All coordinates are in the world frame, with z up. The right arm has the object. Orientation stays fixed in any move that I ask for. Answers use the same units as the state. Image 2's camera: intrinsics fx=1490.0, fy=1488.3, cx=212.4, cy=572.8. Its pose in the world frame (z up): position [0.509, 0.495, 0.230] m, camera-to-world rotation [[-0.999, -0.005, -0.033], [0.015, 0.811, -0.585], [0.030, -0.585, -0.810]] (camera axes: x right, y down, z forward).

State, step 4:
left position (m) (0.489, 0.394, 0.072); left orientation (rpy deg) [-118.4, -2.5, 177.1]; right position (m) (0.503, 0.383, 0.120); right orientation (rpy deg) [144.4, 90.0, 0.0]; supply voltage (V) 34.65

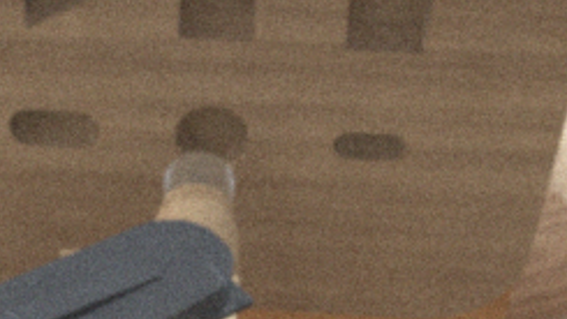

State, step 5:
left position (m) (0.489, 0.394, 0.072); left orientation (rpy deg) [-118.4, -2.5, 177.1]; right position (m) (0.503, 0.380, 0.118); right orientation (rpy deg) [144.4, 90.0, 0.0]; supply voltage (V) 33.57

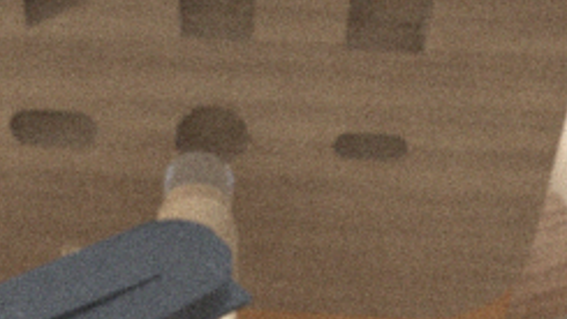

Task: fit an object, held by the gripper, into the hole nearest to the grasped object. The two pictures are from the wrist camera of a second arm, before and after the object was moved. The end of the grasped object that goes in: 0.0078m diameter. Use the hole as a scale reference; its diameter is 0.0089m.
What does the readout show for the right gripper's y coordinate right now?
0.380
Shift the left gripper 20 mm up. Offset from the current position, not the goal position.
(0.000, 0.000, 0.020)
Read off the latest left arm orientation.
[-118.4, -2.5, 177.1]
